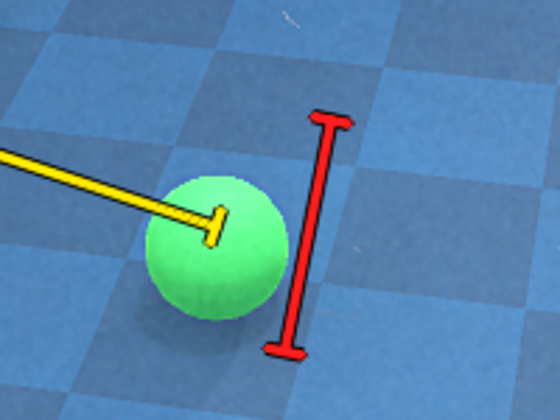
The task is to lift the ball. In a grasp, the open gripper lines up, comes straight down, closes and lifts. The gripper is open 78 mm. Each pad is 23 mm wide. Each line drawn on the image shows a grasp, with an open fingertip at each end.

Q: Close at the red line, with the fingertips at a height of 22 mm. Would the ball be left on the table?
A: Yes.
